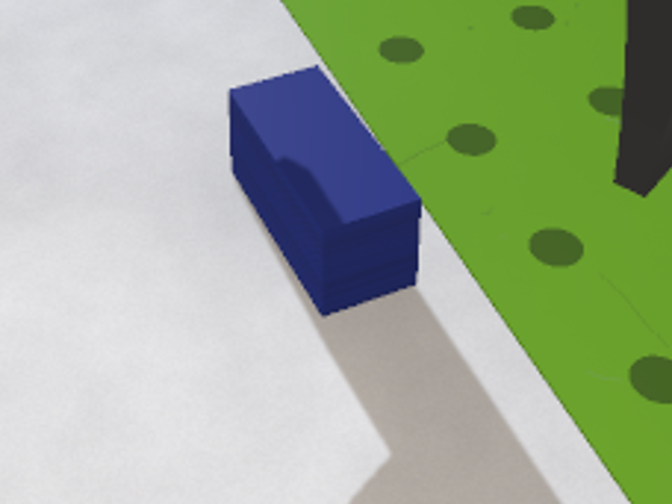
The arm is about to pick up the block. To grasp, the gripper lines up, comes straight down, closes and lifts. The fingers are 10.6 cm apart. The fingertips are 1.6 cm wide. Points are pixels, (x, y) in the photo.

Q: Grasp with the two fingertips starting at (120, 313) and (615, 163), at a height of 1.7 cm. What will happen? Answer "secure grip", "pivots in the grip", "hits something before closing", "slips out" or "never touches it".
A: secure grip
